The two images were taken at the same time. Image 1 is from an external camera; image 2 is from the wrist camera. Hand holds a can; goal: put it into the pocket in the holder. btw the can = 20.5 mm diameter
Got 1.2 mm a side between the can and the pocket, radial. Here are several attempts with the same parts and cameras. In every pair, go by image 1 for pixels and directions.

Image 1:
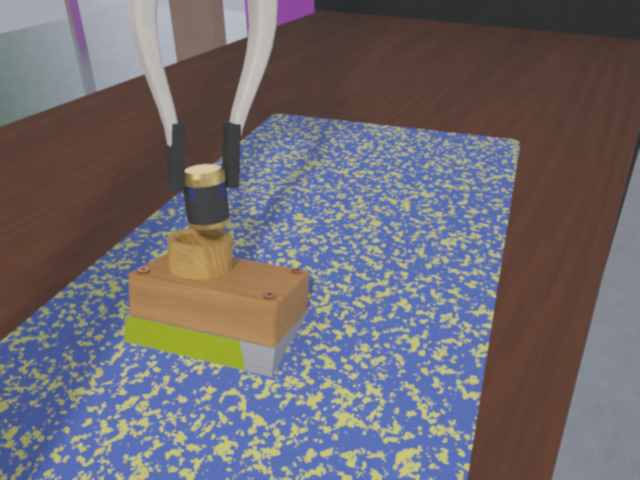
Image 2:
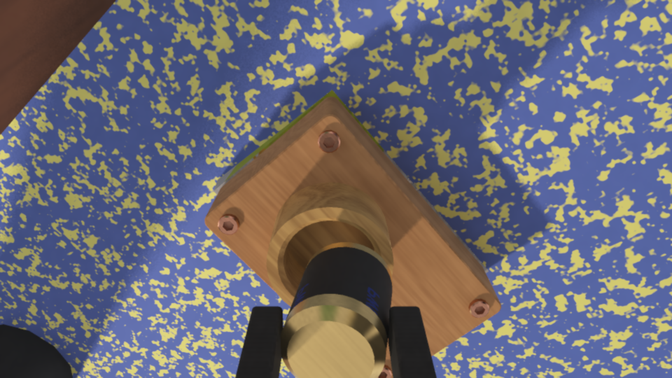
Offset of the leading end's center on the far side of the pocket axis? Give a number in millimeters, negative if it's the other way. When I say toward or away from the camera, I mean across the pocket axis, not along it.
1.5
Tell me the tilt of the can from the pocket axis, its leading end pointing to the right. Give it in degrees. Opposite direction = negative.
7.6
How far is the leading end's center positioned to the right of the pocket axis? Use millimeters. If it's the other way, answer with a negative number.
4.3
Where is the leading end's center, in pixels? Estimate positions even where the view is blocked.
(209, 226)
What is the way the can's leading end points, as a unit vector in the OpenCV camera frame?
[0.05, 0.92, 0.38]

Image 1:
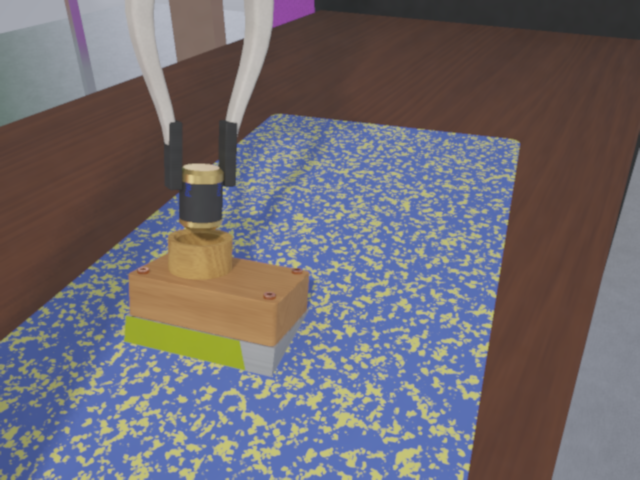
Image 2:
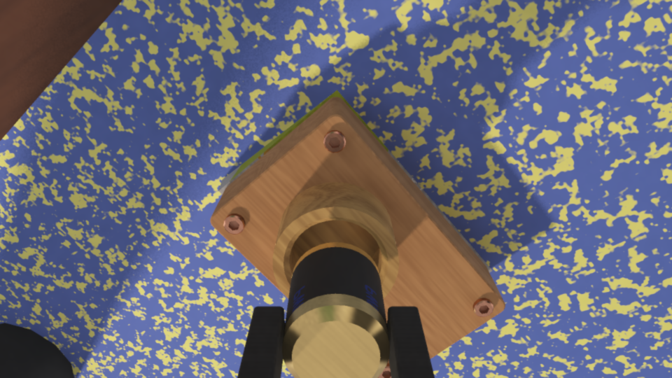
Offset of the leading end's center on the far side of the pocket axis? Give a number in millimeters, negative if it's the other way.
-0.1
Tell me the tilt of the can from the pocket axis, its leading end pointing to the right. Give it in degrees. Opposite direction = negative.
-0.1
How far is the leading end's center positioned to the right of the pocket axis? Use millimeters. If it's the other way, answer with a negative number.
0.0
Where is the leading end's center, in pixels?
(200, 226)
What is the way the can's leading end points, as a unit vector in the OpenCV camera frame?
[-0.07, 0.95, 0.30]

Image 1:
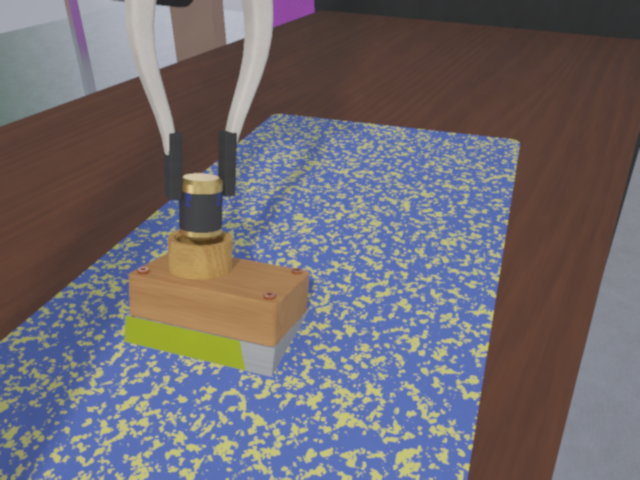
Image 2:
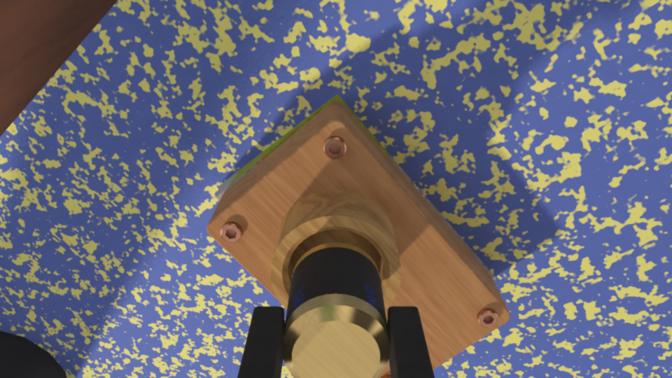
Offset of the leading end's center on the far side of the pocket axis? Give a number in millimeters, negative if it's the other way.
0.0
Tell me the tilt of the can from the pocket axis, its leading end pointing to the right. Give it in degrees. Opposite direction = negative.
0.0
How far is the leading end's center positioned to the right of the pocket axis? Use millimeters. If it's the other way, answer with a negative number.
0.0
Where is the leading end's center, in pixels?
(200, 235)
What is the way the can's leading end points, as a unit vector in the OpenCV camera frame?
[-0.07, 0.95, 0.30]

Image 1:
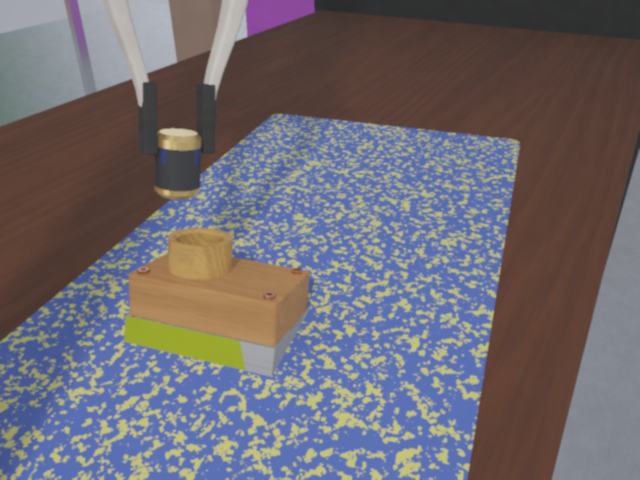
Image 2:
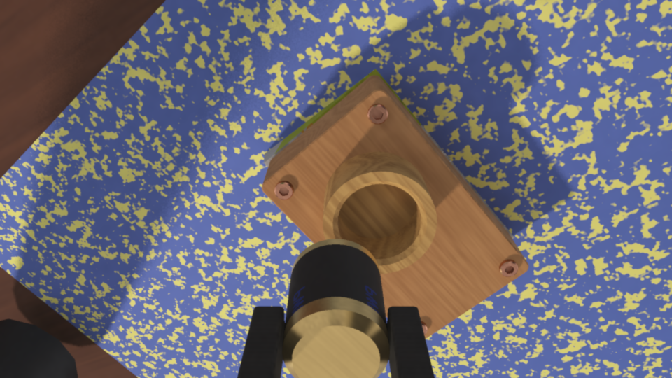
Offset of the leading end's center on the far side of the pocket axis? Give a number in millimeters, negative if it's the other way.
-5.1
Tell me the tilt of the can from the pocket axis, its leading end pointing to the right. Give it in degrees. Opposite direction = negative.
-1.2
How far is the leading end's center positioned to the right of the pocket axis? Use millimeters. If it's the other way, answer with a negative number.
-10.9
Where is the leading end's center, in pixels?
(177, 194)
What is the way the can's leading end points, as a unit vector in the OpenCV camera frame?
[-0.10, 0.93, 0.35]

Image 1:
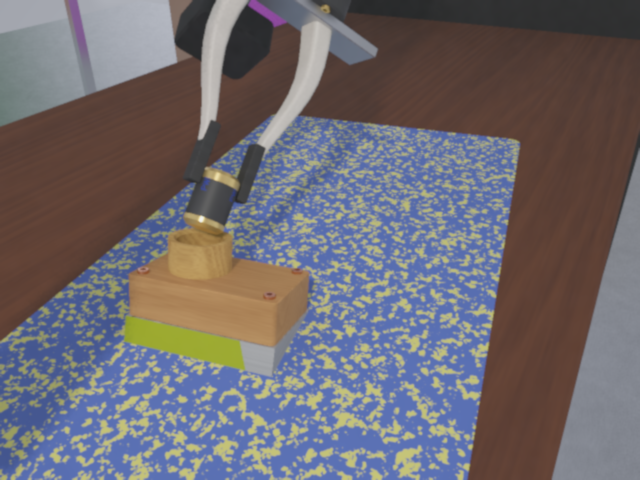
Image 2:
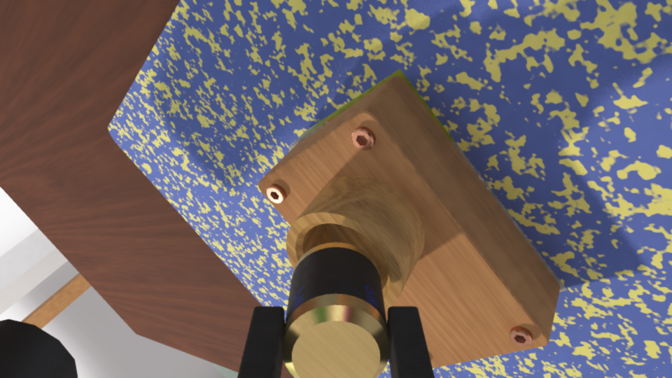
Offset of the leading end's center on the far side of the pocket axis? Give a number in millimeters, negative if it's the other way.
0.2
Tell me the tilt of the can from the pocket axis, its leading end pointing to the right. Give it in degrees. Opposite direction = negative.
-19.1
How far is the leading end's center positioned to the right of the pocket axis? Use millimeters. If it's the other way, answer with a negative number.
0.5
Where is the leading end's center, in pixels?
(201, 228)
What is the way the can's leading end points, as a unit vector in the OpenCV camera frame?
[-0.31, 0.94, -0.15]
